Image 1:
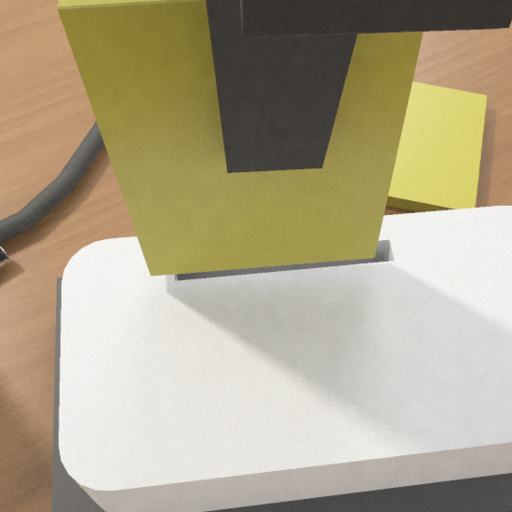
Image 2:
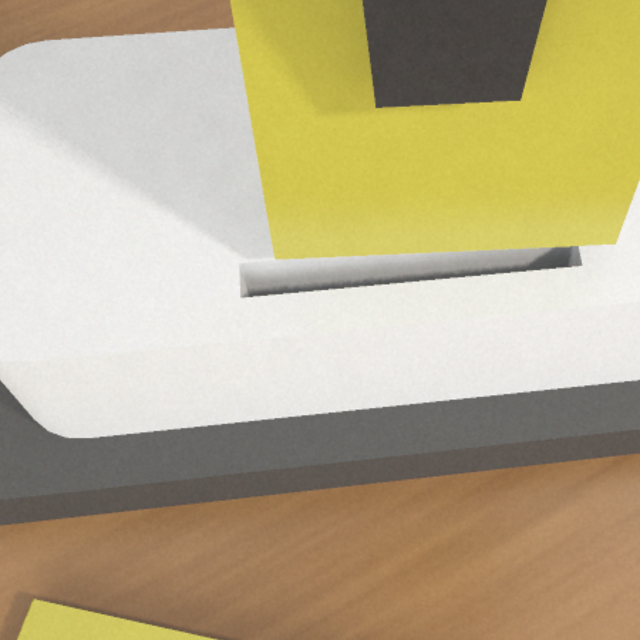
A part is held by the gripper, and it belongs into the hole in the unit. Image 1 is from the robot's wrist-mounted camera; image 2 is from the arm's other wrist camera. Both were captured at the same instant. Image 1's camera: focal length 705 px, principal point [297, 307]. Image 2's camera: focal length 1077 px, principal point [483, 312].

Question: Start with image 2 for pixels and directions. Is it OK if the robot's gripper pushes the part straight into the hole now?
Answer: Not yet. Swing the part's upper end 2° left, pivoting on its lower end. Shift the part 4 mm left and 2 mm towards the camera. Then guide it straight in.
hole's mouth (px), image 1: [284, 259]
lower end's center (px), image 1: [262, 257]
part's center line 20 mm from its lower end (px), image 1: [259, 192]
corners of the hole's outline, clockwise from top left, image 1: [173, 258], [389, 239], [394, 260], [174, 280]
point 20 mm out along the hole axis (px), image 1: [288, 196]
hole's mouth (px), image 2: [412, 264]
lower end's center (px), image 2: [446, 238]
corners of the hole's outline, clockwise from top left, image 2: [239, 263], [575, 232], [582, 265], [240, 298]
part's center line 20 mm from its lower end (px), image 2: [457, 137]
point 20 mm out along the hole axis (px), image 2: [410, 170]
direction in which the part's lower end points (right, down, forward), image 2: [-0.08, 0.46, 0.88]
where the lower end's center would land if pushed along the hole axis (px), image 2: [446, 252]
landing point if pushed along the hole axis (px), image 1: [262, 267]
